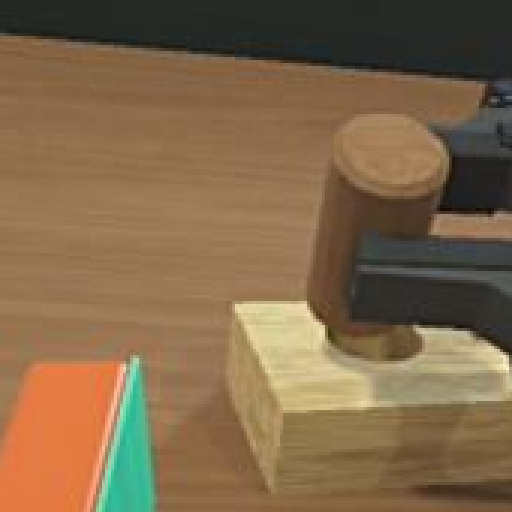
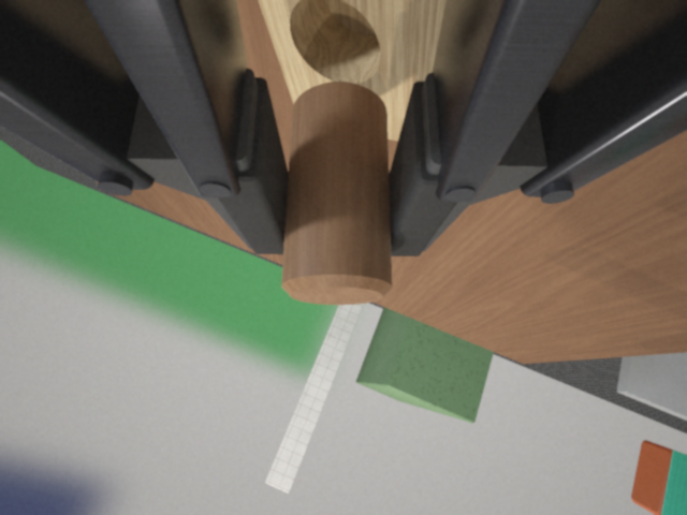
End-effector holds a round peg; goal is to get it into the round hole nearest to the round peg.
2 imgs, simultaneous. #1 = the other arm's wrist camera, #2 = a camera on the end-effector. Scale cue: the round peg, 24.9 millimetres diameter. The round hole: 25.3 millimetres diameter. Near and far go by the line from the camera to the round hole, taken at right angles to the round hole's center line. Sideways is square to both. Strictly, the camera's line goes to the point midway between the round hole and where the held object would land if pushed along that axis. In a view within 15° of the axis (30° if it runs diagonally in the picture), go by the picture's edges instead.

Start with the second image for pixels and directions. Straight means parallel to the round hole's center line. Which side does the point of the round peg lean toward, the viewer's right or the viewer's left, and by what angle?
The viewer's left, 21°

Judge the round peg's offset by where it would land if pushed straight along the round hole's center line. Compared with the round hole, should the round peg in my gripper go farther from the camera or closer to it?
It should go closer to the camera.

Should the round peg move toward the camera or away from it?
toward

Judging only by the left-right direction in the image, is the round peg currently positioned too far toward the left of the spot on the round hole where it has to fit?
No
